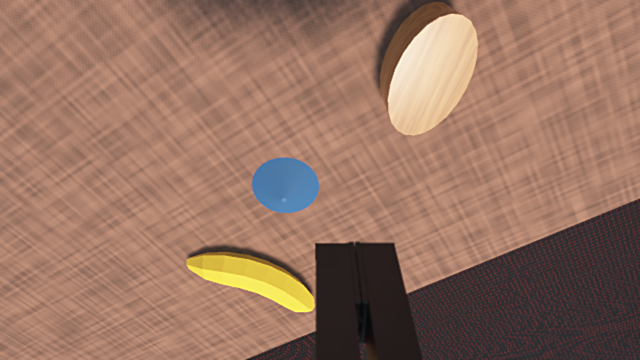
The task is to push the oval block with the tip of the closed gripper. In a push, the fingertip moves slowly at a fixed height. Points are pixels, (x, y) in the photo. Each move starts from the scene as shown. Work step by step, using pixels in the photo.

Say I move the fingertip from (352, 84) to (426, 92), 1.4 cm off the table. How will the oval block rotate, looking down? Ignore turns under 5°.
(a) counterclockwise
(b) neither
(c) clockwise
Center of mass: (424, 69)
Looking along the push, its line passes 1.4 cm right of the center of mass.
Pushing on the right turns it counterclockwise.
Answer: a

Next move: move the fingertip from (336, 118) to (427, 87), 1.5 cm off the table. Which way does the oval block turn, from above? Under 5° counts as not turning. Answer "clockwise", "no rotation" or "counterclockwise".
Center of mass: (424, 69)
Looking along the push, its line passes 1.2 cm right of the center of mass.
Pushing on the right turns it counterclockwise.
Answer: counterclockwise

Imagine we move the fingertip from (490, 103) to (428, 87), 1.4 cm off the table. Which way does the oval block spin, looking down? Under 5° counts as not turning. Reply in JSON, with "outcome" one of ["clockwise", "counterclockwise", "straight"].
Center of mass: (424, 69)
Looking along the push, its line passes 1.0 cm left of the center of mass.
Pushing on the left turns it clockwise.
Answer: {"outcome": "clockwise"}

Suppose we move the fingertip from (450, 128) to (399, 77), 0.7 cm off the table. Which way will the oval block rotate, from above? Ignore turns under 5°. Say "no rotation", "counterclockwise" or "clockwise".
Center of mass: (424, 69)
Looking along the push, its line passes 1.4 cm left of the center of mass.
Pushing on the left turns it clockwise.
Answer: clockwise
